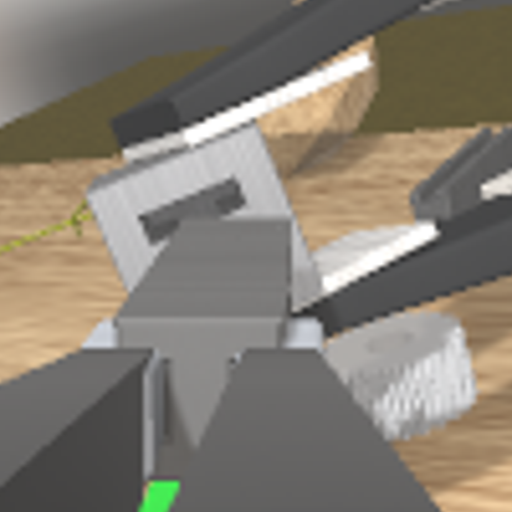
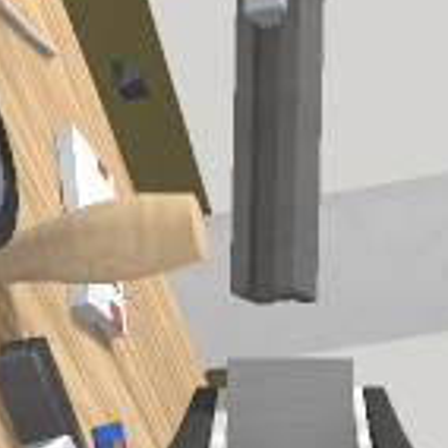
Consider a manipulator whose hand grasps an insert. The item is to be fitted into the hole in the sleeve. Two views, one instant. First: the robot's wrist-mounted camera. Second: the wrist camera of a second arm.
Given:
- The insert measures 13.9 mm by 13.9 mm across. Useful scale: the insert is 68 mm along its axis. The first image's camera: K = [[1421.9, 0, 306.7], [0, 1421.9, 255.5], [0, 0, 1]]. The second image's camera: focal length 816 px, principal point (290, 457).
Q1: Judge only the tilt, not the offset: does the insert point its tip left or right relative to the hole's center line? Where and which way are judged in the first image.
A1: right
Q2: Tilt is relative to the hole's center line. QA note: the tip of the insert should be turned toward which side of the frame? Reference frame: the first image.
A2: Left
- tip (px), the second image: (274, 299)
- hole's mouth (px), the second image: (290, 357)
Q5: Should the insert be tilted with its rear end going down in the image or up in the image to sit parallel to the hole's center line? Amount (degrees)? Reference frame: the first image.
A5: up, 1°
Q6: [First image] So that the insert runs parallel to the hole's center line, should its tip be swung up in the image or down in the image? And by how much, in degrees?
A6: down, 1°
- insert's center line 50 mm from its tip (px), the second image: (279, 57)
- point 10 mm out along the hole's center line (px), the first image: (209, 253)
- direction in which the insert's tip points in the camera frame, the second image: [-0.02, 1.00, 0.02]
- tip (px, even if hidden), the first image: (239, 271)
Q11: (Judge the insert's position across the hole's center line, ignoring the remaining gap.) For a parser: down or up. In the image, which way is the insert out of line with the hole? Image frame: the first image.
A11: down
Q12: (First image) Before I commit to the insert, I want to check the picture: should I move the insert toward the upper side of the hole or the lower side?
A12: Move it toward the upper side in the picture.
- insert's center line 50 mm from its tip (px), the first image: (213, 354)
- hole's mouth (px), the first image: (207, 244)
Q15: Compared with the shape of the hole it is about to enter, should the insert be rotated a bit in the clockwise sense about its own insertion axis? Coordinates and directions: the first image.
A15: No
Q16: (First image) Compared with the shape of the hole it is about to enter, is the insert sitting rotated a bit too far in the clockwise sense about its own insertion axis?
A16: Yes
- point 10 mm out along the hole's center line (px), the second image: (290, 309)
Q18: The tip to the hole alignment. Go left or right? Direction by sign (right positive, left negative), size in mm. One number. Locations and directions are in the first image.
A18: -4
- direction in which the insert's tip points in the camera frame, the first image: [0.00, -0.15, 0.99]
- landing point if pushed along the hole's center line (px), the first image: (234, 258)
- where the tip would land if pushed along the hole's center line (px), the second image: (274, 357)
